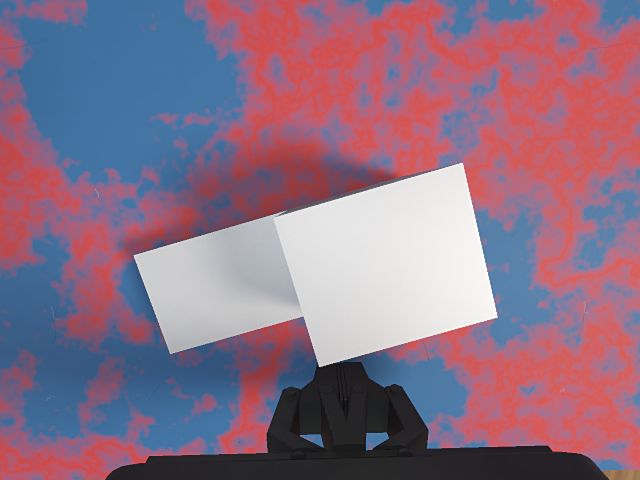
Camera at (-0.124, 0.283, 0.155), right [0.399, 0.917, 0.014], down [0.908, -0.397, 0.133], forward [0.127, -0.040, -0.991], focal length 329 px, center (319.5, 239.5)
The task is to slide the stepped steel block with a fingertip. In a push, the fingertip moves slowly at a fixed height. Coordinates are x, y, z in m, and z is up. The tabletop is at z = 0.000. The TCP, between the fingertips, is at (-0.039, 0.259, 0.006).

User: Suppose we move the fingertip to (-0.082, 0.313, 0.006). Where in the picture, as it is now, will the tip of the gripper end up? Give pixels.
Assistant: (411, 253)

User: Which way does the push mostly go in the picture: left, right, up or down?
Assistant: up

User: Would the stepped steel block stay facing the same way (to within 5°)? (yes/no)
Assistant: no

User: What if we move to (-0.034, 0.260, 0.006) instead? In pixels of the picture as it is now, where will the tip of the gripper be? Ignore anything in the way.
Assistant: (345, 386)
